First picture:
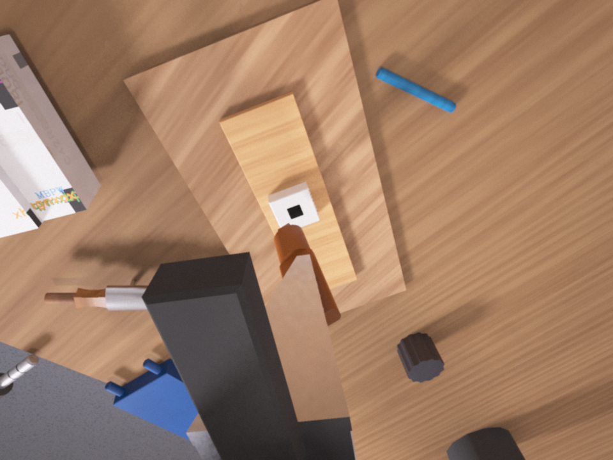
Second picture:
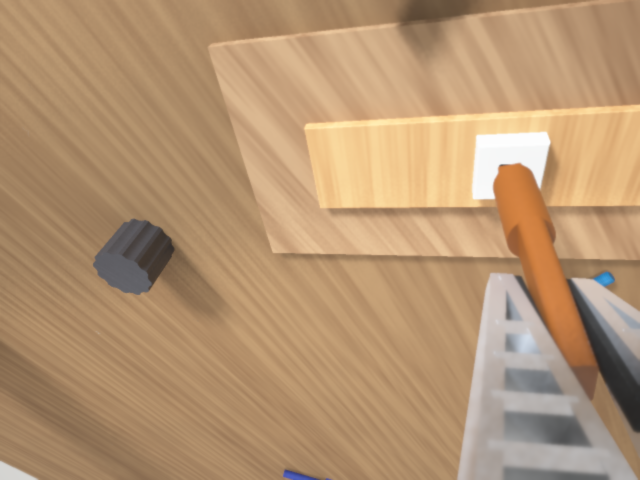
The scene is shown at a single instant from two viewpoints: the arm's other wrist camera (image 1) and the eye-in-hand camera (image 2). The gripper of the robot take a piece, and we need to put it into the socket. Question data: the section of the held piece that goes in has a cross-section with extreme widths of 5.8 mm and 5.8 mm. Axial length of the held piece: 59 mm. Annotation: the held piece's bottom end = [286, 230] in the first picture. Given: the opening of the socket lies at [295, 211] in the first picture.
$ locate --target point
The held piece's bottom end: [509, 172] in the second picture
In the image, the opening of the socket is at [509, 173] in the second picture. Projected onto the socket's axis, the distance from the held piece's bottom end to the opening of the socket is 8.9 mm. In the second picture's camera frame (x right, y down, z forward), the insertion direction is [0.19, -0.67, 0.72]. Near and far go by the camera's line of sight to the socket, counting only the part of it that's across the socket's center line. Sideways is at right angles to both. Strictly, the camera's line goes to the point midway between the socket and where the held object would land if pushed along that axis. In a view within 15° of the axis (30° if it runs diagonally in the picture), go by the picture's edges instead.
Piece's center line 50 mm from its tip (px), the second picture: [563, 339]
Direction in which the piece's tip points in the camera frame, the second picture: [0.09, -0.73, 0.68]
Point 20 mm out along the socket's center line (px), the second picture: [518, 216]
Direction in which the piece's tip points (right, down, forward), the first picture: [-0.21, -0.48, 0.85]
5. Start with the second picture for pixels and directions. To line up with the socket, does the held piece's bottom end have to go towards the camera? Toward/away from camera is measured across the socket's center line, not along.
No
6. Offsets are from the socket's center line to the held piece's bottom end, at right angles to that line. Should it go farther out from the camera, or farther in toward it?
Farther out from the camera, 6.1 mm.
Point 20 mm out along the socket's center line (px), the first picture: [301, 238]
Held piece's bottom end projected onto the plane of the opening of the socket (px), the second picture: [505, 155]
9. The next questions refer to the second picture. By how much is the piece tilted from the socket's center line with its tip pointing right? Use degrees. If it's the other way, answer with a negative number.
-3
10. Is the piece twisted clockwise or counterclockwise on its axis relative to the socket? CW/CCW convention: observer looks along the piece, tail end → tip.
Counterclockwise
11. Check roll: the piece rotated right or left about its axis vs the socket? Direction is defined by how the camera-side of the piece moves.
Left
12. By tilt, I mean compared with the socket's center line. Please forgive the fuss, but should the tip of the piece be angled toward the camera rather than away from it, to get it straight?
No
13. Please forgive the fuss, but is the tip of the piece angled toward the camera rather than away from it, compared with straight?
Yes
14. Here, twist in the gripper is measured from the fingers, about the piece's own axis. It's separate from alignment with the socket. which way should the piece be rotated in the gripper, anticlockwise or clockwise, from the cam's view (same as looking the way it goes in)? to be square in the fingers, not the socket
clockwise
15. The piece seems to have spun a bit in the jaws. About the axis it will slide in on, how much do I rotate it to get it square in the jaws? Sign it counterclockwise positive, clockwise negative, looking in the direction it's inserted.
-20°
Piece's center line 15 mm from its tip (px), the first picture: [292, 248]
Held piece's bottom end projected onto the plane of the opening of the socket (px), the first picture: [284, 219]
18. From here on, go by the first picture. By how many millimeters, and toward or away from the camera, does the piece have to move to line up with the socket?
2.6 mm toward the camera.
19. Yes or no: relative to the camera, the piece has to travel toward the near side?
Yes
